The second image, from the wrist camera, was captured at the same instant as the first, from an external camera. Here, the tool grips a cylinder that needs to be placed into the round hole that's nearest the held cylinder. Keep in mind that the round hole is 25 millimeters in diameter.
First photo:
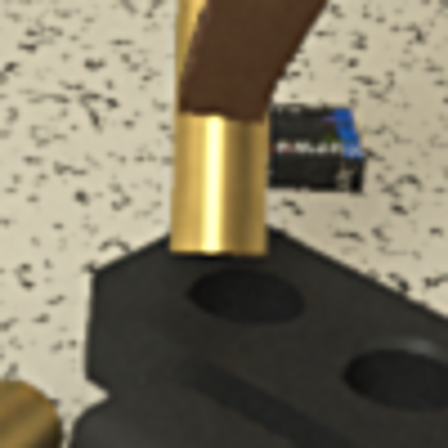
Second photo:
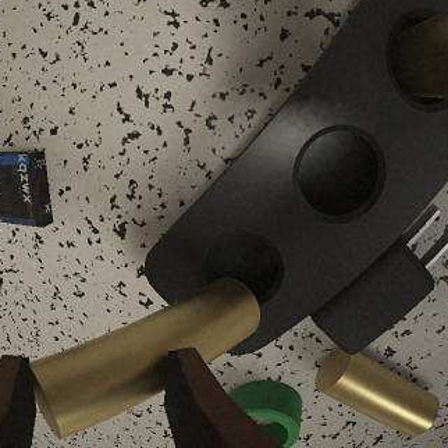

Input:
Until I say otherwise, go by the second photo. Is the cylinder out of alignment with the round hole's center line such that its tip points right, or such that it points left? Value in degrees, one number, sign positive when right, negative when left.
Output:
31
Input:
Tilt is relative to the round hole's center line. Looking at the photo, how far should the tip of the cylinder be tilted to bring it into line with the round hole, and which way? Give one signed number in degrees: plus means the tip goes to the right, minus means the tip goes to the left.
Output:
-31°
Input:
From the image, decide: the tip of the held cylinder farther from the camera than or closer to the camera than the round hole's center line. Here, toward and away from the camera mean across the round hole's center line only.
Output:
farther
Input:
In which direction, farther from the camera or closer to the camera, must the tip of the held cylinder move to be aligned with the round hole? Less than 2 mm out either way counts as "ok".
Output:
closer
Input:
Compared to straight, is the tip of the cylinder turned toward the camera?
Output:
Yes
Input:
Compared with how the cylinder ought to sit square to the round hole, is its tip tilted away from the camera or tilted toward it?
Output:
Toward it
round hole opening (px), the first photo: (248, 289)
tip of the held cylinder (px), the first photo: (217, 253)
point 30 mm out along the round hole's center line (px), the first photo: (264, 168)
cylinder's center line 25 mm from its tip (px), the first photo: (220, 137)
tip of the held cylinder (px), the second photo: (234, 307)
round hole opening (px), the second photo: (239, 272)
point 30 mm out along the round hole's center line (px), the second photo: (221, 326)
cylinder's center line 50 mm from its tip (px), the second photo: (87, 384)
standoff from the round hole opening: 8.6 mm
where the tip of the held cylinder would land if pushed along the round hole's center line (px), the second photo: (238, 293)
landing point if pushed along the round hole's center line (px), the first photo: (213, 287)
